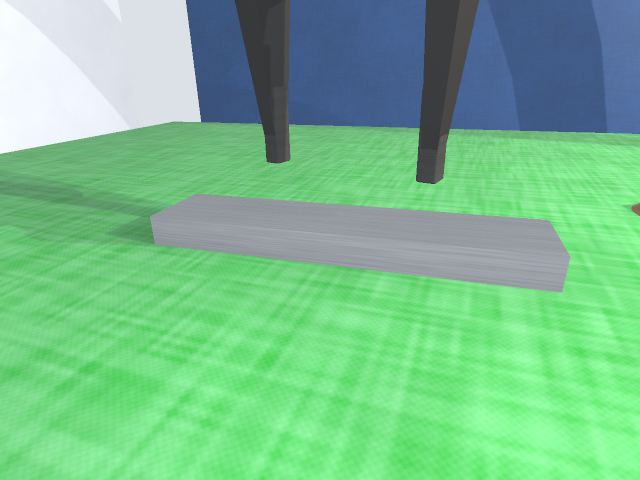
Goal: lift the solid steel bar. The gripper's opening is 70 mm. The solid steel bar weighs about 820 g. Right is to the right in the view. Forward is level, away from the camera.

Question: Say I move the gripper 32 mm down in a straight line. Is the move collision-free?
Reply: No
